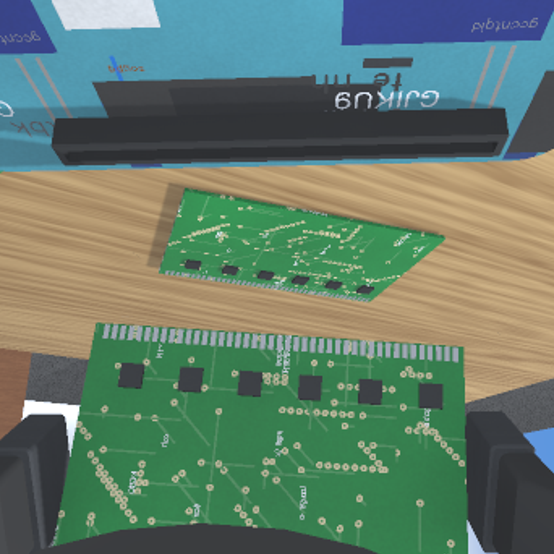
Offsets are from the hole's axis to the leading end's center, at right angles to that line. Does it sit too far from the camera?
Yes.

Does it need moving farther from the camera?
No.

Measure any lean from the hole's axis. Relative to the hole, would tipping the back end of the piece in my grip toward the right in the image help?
Yes
